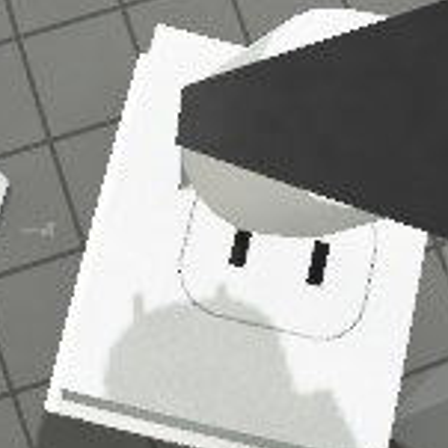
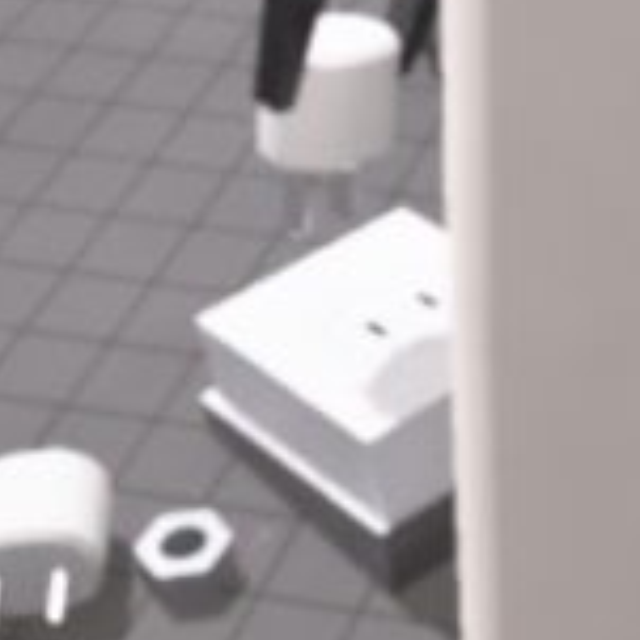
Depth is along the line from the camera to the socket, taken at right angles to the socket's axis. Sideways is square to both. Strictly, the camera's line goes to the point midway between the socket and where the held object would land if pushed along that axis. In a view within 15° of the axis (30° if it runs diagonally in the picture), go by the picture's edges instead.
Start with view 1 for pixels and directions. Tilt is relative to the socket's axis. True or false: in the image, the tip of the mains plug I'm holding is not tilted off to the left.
False

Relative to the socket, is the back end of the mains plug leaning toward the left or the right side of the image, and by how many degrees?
Toward the right side, 16 degrees

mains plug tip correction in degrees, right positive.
16

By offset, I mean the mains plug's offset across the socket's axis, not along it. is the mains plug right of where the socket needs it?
no

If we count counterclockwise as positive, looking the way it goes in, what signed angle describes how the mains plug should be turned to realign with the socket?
-13°

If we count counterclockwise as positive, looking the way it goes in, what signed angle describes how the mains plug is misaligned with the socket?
13°
